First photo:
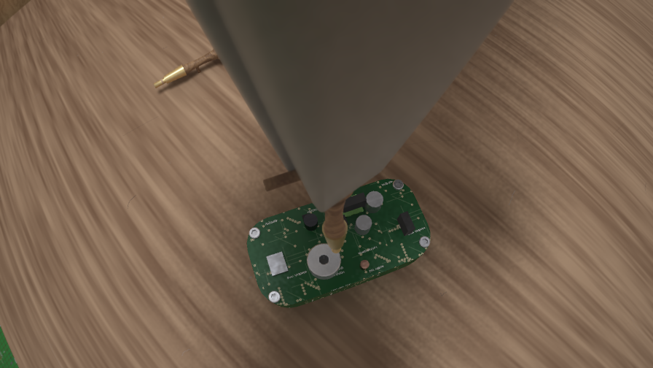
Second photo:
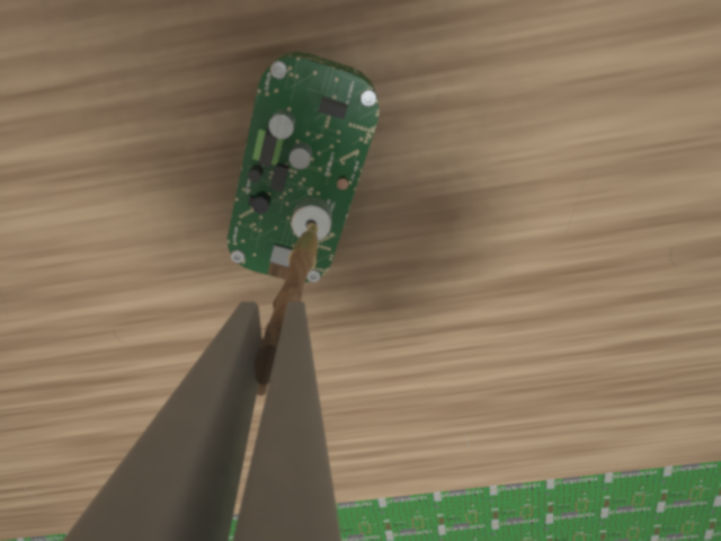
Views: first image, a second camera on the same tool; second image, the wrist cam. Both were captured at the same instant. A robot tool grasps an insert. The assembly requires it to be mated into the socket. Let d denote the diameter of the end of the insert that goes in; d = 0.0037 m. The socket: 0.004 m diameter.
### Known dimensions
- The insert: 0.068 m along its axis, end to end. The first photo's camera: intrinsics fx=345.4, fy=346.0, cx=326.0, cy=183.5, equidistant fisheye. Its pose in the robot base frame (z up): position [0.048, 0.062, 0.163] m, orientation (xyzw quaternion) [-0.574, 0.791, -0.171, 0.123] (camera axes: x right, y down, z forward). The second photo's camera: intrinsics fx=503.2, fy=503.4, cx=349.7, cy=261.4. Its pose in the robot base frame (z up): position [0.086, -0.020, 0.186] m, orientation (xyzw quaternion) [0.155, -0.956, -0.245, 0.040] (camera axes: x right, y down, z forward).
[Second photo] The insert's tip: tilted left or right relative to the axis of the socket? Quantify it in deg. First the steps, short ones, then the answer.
Tip at [312, 228]
50 mm back along its center line: [283, 316]
If it were straight, that would be at [299, 316]
The difference has a component of 15.6 px left
At about 4.22 px/mm, that's 15.6 / 4.22 = 3.7 mm
Its tail end leans asin(3.7 / 50) = 4° that way, so its tip points right
Final answer: right, 4°

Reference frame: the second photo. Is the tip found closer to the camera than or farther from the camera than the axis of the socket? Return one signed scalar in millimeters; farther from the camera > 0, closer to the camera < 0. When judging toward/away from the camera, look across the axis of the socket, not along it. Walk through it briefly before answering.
Tip at [312, 228], socket at [310, 224]
Gap along the axis ≈ 12.7 mm
Pushed straight in, it lands at [315, 212]
Its miss has a component of 12.4 px closer to the camera
Scale that way ≈ 2.62 px/mm
Offset = 12.4 / 2.62 = 4.7 mm
Final answer: -4.7
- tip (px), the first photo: [336, 248]
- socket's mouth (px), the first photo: [323, 259]
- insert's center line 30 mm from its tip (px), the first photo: [334, 218]
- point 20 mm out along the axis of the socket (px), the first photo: [323, 247]
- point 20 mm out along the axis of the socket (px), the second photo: [306, 250]
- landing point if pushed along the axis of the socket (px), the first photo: [335, 256]
